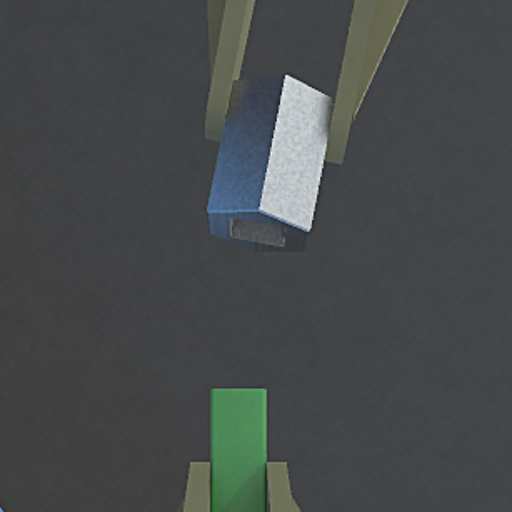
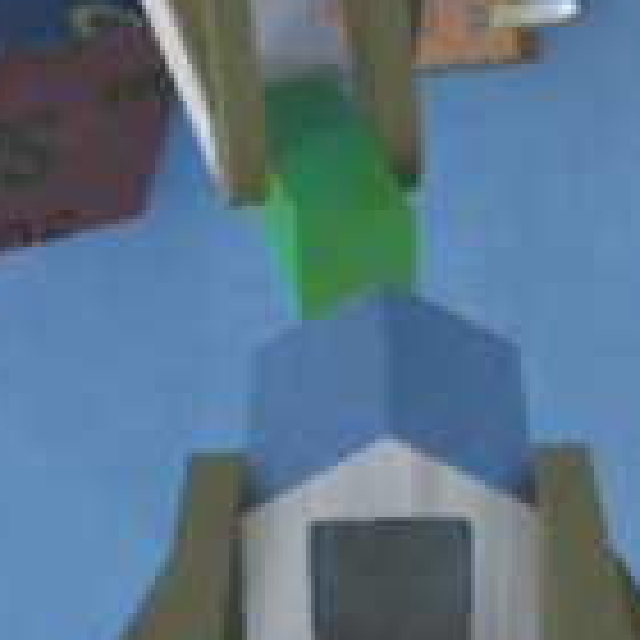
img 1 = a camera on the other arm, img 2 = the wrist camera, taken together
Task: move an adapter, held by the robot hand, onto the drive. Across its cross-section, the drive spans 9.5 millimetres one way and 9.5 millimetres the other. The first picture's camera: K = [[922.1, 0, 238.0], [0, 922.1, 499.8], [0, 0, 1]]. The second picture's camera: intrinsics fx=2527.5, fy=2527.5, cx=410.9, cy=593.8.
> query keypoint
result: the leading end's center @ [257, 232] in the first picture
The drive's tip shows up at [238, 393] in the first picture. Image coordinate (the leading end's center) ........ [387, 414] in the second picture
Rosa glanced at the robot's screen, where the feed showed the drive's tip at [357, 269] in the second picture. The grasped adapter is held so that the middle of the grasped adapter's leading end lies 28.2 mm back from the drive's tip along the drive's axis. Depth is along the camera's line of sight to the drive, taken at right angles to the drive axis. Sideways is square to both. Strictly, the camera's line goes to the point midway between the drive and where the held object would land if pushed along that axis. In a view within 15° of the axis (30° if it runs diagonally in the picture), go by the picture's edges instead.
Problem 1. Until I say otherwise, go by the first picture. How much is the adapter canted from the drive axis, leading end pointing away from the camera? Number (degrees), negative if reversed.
0
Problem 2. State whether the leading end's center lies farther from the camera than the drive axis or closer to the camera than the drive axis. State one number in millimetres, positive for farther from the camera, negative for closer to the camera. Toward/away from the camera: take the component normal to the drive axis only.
-1.2
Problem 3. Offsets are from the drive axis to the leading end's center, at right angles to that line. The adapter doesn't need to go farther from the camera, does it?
Yes, it does.
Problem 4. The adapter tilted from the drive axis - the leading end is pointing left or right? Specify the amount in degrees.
left, 11°
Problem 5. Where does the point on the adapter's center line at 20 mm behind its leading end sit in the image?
[278, 123]
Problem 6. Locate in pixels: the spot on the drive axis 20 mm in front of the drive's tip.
[238, 281]
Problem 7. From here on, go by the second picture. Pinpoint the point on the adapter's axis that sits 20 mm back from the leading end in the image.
[390, 559]
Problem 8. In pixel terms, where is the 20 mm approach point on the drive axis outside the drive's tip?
[410, 375]
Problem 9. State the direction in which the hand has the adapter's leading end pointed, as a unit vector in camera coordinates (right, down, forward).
[-0.02, -0.51, 0.86]
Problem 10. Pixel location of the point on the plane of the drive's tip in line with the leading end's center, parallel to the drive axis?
[314, 259]
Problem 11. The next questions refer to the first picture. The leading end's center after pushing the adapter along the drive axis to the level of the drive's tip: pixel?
[257, 392]
